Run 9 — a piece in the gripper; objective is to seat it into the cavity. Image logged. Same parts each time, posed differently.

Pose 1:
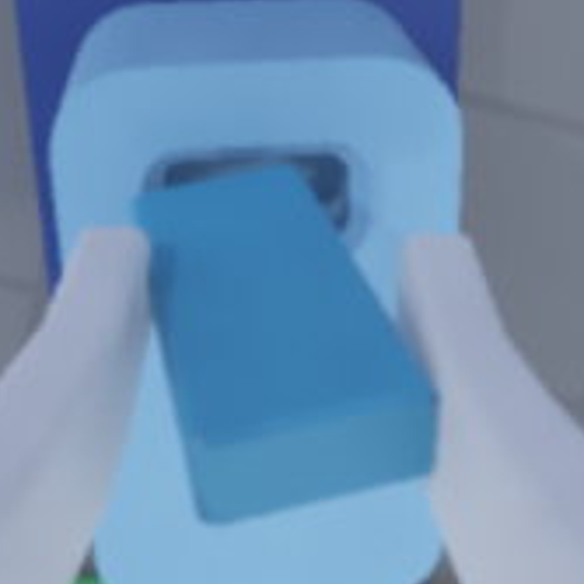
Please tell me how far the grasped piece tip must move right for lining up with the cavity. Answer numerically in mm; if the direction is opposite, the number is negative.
4
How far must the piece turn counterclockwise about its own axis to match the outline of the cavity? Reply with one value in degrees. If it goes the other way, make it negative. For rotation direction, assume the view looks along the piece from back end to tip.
-6
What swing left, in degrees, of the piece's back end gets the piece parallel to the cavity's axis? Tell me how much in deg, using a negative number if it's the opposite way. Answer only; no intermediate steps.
8
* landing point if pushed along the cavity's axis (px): [217, 203]

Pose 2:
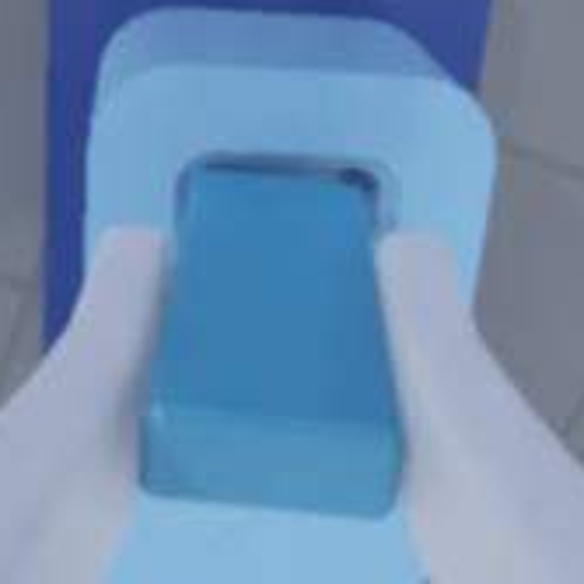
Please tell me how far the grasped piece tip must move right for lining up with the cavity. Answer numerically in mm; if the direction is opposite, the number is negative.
1
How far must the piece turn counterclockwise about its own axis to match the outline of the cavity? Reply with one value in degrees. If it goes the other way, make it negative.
2
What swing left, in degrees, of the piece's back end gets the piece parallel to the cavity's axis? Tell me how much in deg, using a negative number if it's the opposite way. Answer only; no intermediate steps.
-7
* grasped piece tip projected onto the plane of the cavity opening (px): [274, 204]

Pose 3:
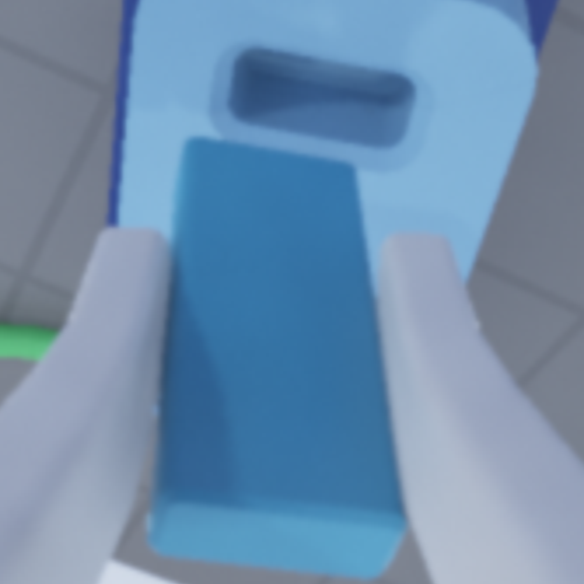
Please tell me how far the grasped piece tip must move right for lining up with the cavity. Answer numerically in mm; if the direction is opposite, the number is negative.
5
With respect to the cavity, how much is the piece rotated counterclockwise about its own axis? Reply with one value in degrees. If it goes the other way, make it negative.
-5
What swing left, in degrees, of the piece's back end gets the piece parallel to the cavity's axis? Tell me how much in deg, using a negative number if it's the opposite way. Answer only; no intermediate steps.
7
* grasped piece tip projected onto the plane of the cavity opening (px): [276, 115]
